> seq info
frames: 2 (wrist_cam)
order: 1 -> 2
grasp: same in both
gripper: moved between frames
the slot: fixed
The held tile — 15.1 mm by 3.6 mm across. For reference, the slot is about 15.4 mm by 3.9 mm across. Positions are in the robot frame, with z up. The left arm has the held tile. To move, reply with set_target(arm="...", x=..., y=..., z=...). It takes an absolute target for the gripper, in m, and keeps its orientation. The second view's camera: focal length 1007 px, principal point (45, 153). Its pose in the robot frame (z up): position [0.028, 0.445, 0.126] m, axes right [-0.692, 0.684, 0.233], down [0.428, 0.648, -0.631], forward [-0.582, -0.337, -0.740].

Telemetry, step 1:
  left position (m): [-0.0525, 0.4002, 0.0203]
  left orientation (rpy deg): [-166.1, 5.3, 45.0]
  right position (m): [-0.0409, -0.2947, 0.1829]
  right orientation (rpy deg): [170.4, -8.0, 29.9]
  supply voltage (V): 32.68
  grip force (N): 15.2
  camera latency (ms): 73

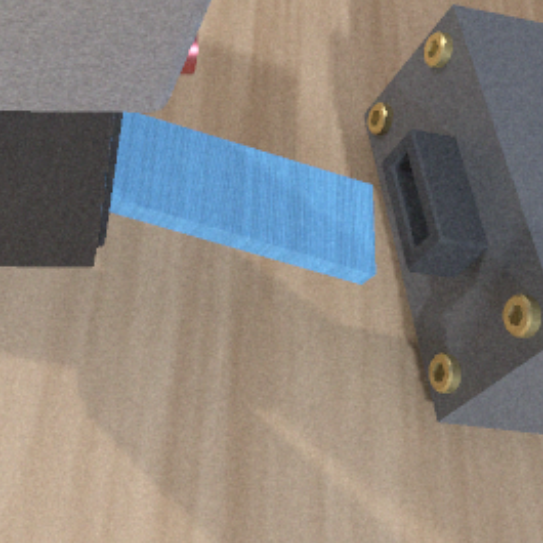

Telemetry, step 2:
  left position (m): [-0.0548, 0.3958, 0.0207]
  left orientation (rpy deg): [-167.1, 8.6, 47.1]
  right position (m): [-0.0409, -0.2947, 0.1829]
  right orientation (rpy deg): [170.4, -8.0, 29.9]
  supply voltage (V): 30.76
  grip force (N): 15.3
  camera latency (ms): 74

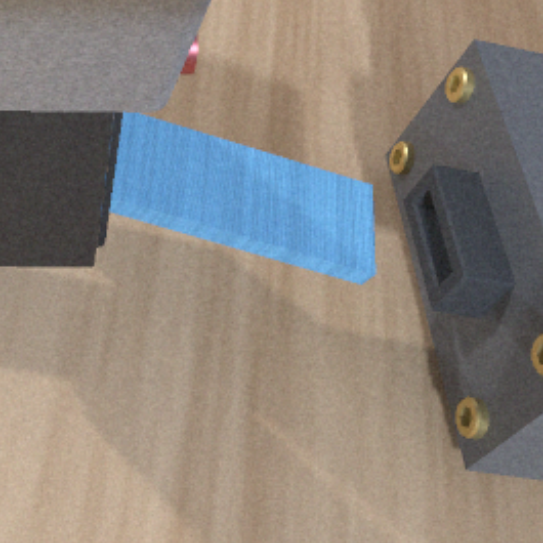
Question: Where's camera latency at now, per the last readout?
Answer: 74 ms
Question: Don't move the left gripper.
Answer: set_target(arm="left", x=-0.0548, y=0.3958, z=0.0207)
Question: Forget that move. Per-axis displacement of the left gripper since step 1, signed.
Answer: [-0.0023, -0.0044, 0.0004]
